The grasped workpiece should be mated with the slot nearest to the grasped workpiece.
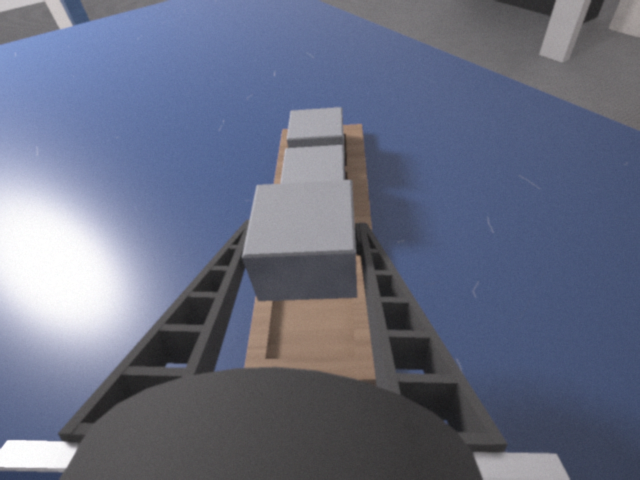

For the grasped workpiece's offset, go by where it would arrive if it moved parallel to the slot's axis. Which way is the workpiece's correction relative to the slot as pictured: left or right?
Left
